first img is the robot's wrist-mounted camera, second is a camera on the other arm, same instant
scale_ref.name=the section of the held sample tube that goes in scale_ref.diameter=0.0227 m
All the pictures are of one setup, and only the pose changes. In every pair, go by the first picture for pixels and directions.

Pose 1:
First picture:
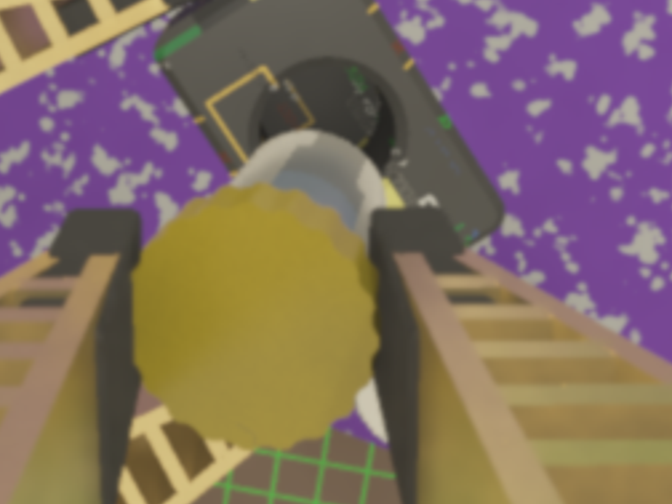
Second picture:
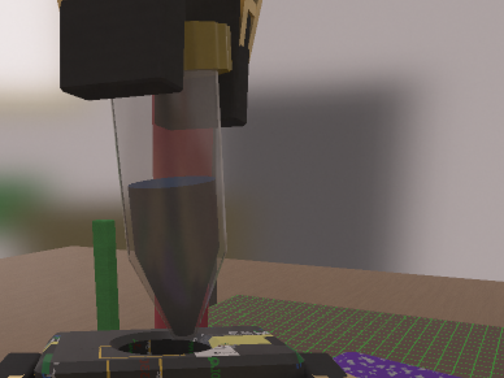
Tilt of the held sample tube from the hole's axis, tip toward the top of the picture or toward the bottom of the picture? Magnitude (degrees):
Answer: 1° up
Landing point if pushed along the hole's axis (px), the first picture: (327, 166)
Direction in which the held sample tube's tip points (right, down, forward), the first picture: [0.23, -0.16, 0.96]

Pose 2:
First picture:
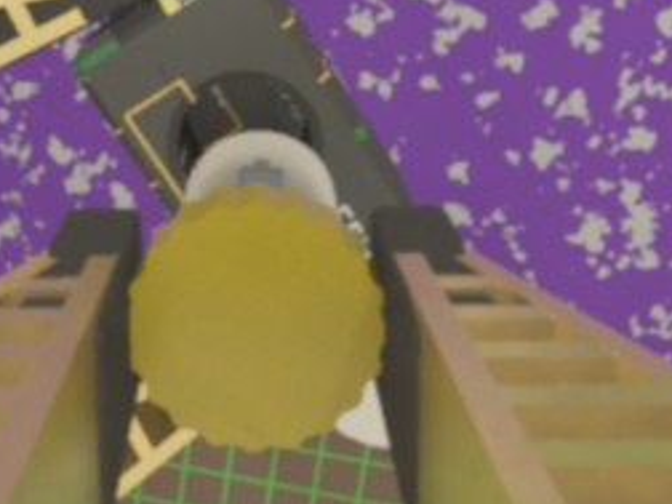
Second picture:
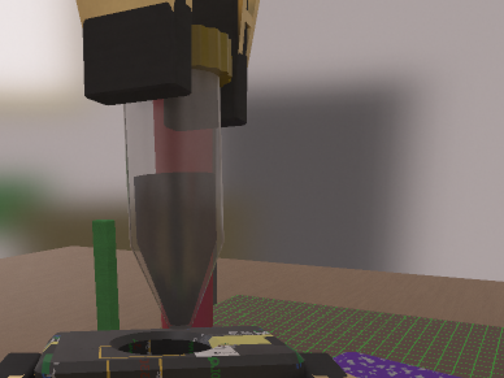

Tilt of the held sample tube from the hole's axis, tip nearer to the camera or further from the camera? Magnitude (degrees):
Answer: 1° further
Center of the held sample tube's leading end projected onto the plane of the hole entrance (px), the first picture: (261, 164)
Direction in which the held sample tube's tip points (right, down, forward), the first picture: [0.04, -0.15, 0.99]

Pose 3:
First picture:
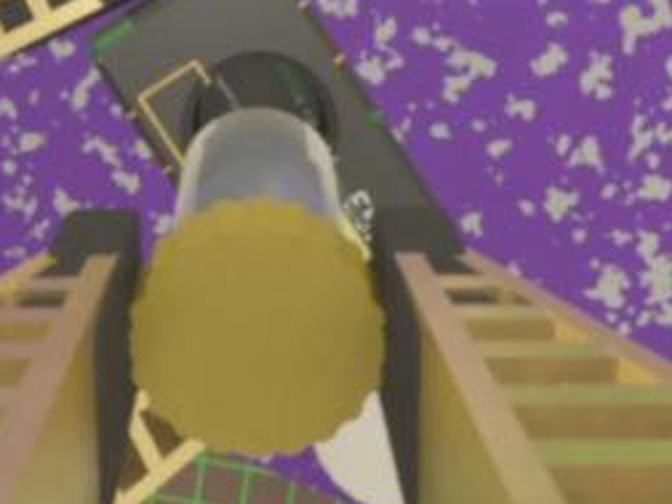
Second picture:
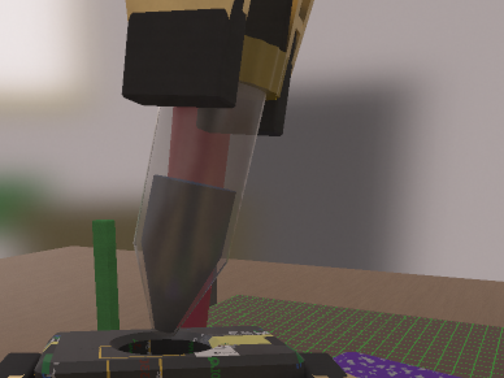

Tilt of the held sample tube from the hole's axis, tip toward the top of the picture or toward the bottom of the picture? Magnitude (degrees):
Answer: 14° up
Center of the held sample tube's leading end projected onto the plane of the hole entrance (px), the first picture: (258, 129)
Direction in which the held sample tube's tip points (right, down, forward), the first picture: [0.04, -0.28, 0.96]

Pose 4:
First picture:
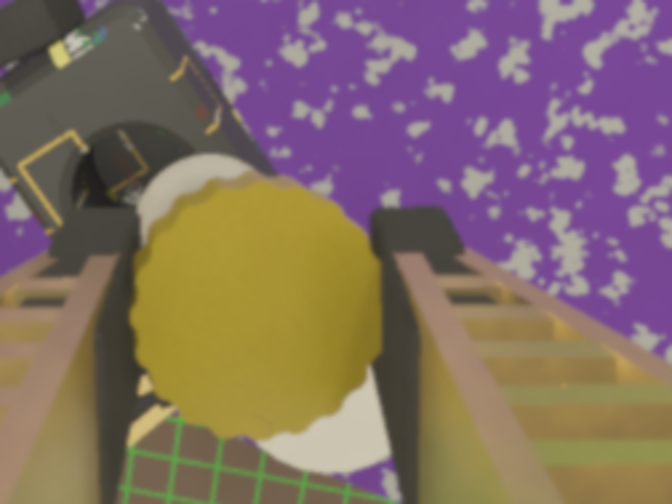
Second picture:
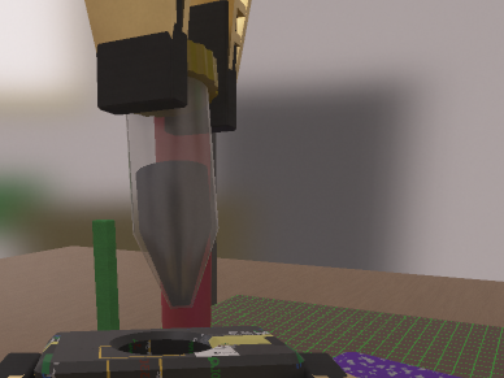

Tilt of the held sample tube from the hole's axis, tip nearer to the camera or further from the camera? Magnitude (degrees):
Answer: 10° further
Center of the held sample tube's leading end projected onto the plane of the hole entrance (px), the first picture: (196, 194)
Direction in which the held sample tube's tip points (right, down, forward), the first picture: [-0.14, -0.03, 0.99]
